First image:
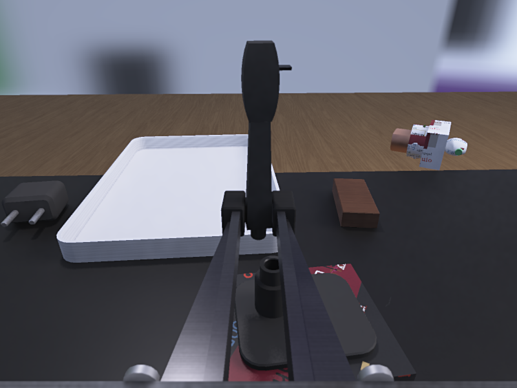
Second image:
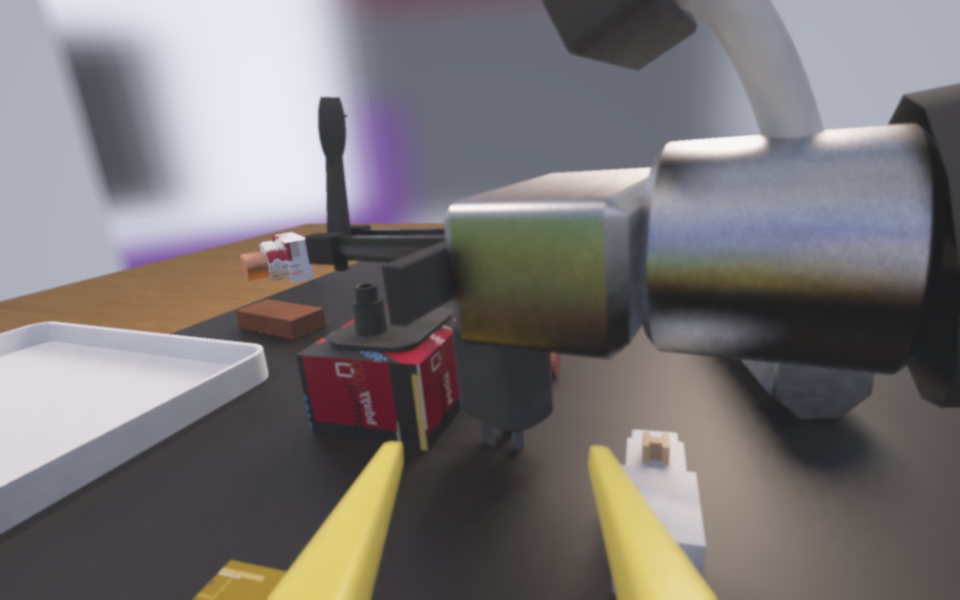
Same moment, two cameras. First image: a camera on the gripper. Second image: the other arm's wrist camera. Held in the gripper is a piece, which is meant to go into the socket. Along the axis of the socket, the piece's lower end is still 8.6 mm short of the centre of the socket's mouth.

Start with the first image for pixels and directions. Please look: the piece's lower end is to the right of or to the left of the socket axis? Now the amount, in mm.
5.8 mm left
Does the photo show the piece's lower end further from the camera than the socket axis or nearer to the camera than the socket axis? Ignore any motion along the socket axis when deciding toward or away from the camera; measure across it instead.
Further
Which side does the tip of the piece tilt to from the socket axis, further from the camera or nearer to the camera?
Further
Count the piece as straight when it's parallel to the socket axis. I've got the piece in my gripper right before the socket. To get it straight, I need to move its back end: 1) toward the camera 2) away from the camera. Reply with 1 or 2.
2
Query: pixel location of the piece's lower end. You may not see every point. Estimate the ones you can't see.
(258,235)
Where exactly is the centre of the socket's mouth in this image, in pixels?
(273,264)
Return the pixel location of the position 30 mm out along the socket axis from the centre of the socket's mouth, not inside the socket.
(274,194)
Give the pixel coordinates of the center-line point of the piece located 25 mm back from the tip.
(258,180)
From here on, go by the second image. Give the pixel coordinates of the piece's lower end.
(341,269)
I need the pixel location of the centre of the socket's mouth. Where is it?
(365,285)
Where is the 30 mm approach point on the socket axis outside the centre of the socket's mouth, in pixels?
(354,217)
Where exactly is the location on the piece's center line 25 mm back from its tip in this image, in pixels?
(337,211)
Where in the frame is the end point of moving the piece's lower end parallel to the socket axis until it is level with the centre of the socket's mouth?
(344,288)
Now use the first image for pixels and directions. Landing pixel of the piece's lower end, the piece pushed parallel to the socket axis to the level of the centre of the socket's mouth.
(258,253)
